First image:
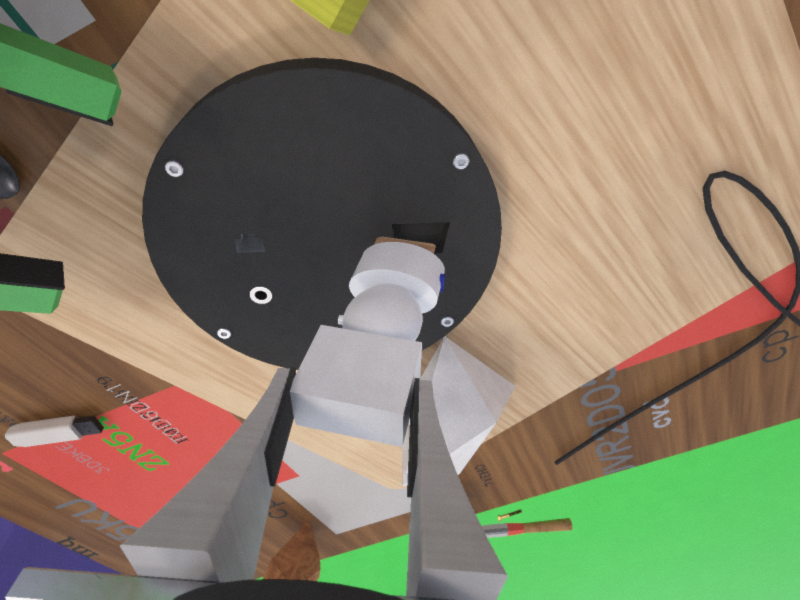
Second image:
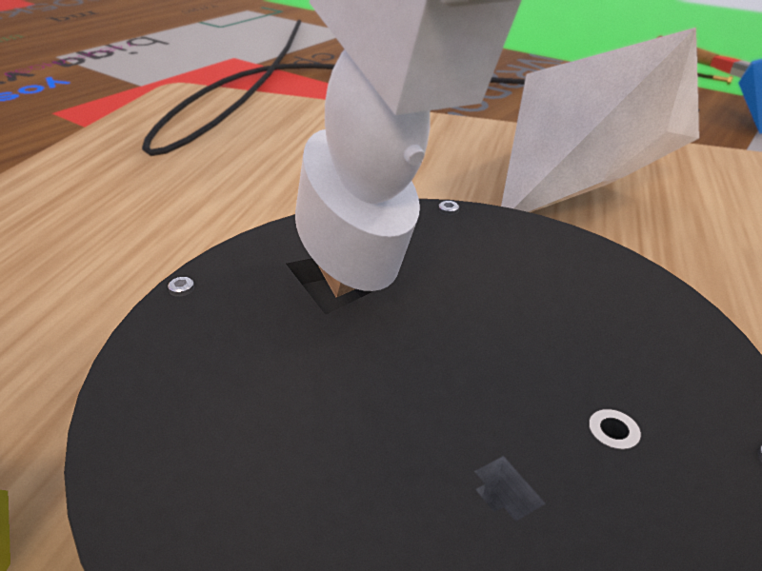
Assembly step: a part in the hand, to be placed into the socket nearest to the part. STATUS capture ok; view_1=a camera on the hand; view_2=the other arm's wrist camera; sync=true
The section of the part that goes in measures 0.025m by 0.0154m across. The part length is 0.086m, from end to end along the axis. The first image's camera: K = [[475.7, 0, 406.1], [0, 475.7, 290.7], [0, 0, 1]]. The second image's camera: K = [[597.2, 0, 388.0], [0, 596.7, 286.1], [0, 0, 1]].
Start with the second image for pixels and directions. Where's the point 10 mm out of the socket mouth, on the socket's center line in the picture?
[329, 248]
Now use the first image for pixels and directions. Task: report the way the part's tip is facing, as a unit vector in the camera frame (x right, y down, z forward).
[0.21, -0.64, 0.74]
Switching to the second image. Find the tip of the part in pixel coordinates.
[341, 258]
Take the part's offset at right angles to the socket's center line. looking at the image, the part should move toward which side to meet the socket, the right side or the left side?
the left side
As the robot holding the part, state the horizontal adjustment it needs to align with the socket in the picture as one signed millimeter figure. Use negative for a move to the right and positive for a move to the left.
+2.9 mm
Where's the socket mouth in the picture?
[331, 278]
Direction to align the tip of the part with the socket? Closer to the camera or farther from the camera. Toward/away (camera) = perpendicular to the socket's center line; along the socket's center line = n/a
farther
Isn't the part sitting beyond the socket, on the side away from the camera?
No
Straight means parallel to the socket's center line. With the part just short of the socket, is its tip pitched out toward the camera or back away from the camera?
Back away from the camera
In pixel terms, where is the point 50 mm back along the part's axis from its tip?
[383, 86]
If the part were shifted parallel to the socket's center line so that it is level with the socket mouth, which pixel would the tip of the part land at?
[343, 292]
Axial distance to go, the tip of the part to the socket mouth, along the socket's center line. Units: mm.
11.2 mm
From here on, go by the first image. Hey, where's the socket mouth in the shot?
[420, 238]
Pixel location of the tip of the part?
[407, 253]
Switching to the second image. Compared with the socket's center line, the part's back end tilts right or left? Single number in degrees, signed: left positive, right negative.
-10
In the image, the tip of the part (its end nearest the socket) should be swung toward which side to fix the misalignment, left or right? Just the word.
right
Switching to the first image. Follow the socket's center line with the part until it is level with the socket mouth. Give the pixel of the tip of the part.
[404, 239]
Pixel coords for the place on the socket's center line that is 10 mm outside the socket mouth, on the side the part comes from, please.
[423, 251]
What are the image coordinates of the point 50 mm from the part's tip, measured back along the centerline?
[377, 335]
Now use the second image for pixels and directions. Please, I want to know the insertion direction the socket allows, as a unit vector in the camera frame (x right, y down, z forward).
[-0.01, 0.80, 0.60]
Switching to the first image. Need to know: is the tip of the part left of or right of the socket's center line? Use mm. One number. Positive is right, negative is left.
-7.0
